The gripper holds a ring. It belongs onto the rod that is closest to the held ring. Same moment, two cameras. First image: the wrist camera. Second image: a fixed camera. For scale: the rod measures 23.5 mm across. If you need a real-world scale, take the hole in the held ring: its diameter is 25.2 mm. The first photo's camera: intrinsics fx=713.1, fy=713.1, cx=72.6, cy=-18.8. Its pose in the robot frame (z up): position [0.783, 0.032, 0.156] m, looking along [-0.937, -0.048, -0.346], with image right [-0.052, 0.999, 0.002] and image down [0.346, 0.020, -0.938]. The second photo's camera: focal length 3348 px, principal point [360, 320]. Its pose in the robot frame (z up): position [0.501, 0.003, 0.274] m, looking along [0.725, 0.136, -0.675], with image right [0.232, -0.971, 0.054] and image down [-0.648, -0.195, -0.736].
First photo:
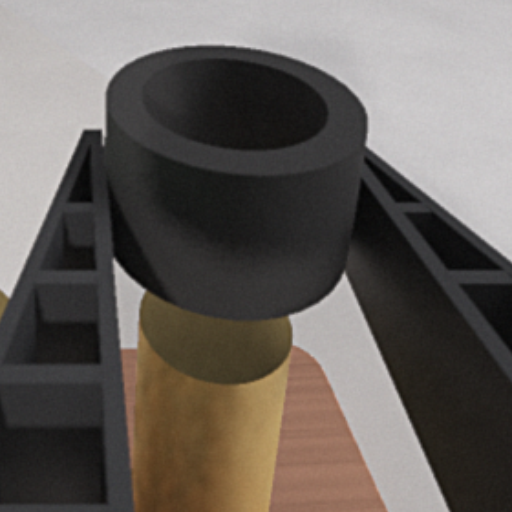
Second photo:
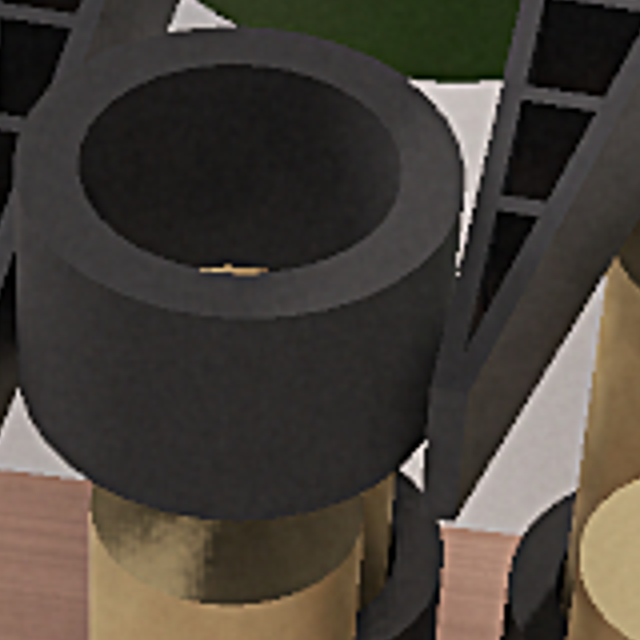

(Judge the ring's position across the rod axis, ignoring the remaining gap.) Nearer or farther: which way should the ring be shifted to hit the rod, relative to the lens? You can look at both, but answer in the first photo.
Nearer
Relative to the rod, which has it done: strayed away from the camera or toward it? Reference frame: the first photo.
away
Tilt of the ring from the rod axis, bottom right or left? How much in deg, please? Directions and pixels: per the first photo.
right, 0.1 degrees
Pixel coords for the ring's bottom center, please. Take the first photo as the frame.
[221, 229]
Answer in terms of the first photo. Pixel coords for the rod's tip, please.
[214, 319]
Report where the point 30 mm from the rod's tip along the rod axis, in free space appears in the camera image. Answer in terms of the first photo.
[229, 154]
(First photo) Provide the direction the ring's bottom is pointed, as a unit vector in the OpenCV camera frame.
[0.00, 0.94, 0.34]
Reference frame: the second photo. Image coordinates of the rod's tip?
[227, 504]
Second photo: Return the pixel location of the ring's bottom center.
[232, 369]
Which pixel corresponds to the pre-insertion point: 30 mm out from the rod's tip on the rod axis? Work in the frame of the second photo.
[238, 240]
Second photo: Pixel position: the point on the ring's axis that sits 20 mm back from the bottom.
[239, 183]
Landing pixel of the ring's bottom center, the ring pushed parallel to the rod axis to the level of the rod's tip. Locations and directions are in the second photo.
[226, 509]
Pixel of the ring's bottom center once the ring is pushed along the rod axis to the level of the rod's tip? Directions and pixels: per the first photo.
[213, 315]
